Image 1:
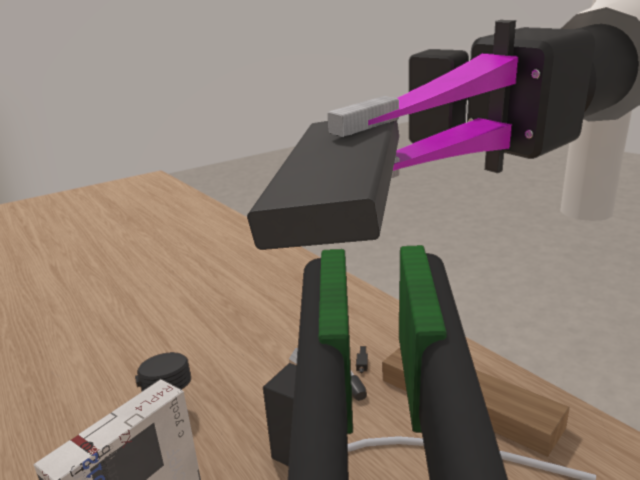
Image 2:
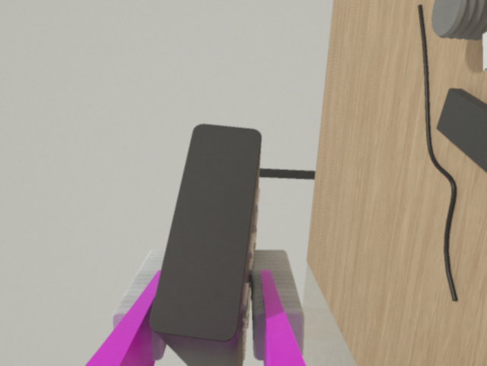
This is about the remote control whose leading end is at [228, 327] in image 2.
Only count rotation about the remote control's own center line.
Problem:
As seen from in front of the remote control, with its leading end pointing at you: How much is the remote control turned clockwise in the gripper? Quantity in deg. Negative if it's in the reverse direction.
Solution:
-7

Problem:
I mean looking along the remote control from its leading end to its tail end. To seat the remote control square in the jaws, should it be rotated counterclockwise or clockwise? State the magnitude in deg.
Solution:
clockwise, 7 deg

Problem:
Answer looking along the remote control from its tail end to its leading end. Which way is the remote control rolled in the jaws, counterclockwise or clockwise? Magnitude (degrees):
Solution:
clockwise, 7 deg

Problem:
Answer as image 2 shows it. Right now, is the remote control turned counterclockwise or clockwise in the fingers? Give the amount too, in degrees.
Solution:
clockwise, 7 deg

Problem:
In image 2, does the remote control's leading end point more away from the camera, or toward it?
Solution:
away
